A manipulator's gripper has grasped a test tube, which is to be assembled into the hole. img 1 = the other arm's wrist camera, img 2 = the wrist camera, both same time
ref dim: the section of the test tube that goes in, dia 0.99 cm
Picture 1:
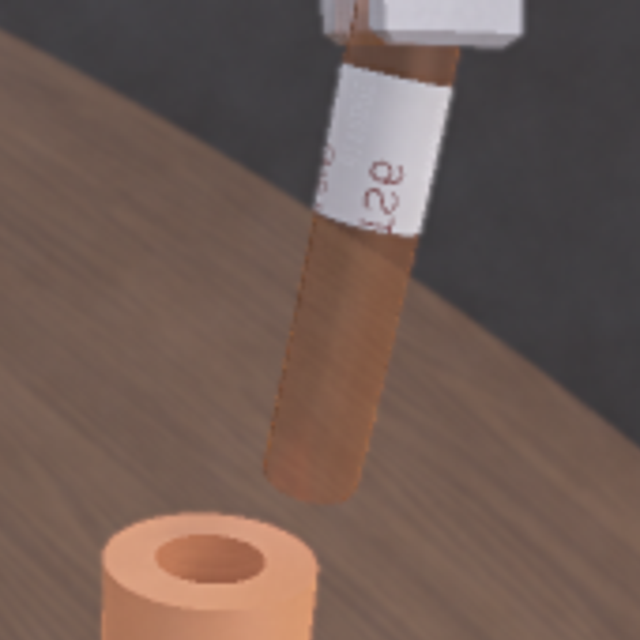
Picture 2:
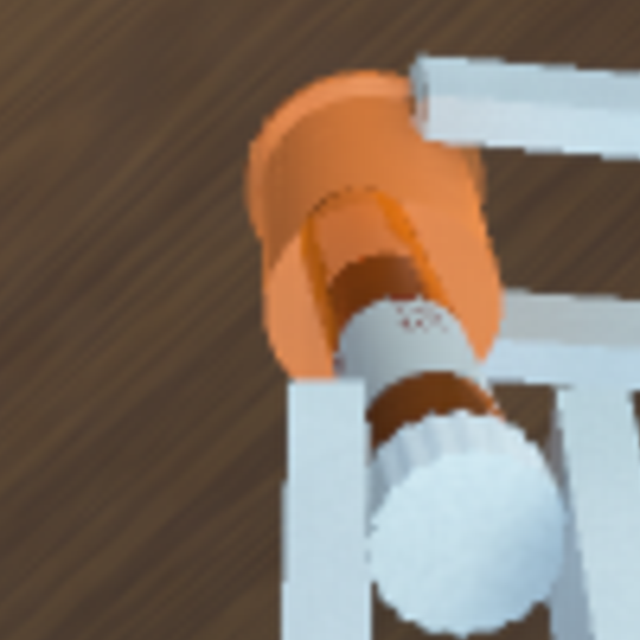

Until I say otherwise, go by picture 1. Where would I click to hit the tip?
(308, 483)

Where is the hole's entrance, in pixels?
(210, 558)

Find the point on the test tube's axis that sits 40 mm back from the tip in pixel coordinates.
(392, 101)

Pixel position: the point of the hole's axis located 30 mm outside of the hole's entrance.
(225, 268)

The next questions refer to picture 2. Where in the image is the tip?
(356, 238)

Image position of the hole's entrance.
(384, 309)

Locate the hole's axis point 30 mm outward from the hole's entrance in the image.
(410, 481)

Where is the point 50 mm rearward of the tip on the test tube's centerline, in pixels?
(448, 488)

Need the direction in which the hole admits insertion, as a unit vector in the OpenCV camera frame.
[-0.04, -0.51, 0.86]

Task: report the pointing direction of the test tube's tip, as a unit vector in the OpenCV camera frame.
[-0.10, -0.41, 0.91]

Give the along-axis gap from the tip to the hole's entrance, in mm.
6.9 mm

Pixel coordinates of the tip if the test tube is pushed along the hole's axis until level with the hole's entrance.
(351, 206)

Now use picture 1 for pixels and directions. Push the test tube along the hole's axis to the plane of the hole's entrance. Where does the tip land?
(302, 543)

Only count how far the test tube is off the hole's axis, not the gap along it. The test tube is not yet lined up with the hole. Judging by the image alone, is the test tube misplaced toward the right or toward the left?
Toward the right

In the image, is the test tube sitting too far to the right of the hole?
Yes

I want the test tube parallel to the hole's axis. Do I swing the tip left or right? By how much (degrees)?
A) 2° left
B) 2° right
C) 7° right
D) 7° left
C

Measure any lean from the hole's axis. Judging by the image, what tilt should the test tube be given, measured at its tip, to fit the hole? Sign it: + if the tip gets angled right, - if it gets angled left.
7°

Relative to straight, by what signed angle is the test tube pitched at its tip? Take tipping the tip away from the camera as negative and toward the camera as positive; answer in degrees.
-2°

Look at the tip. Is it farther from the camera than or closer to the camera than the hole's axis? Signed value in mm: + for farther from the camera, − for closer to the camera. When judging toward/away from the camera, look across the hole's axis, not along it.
5.3

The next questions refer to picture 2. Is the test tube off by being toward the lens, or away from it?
Toward the lens, 10.7 mm.

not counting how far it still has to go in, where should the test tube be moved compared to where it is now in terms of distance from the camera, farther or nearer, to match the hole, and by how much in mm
farther, 10.7 mm
